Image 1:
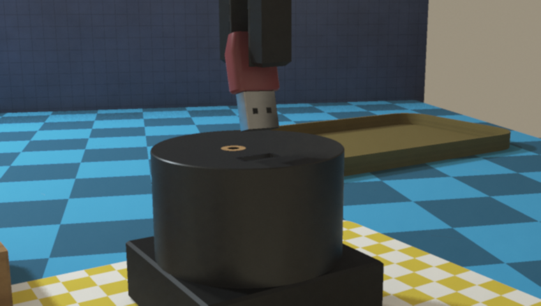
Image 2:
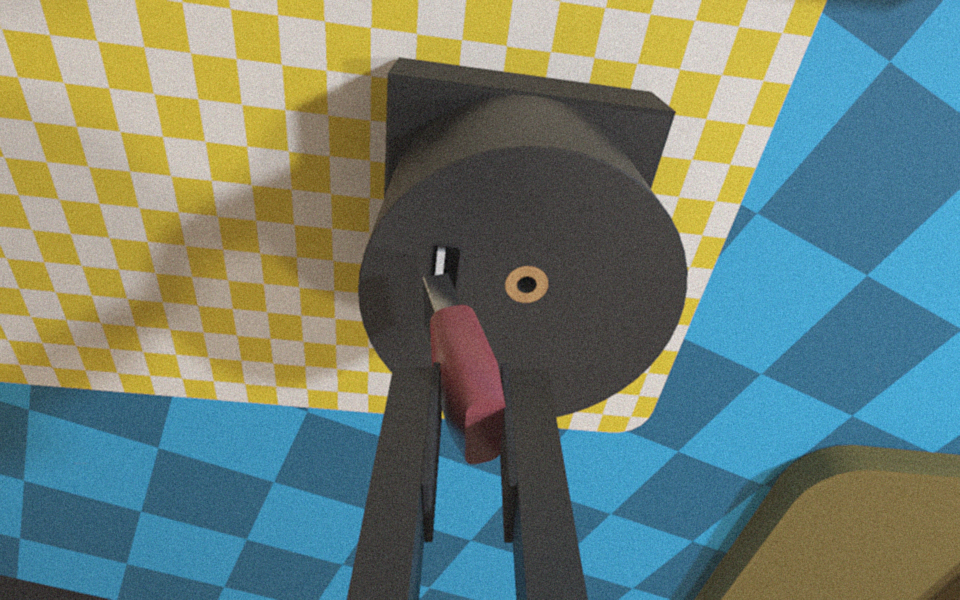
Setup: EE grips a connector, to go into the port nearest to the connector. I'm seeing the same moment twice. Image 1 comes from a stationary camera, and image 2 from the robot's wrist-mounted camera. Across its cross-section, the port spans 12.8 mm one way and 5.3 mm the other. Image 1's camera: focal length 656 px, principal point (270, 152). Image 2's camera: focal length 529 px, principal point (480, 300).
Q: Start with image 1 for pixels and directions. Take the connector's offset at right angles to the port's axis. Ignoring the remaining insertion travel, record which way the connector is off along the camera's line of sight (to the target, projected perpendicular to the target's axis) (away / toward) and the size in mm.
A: Toward, 0.6 mm

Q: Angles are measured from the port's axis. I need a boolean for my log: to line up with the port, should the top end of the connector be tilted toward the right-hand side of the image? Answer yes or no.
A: yes

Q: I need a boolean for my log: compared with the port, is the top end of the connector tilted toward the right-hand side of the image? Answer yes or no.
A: no

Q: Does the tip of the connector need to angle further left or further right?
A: Further left

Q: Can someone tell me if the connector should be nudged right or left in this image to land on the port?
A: It should be nudged left.

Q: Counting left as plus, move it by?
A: 0.7 mm

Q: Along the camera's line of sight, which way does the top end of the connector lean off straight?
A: Away from the camera

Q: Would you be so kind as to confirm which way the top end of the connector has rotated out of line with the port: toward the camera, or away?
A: Away
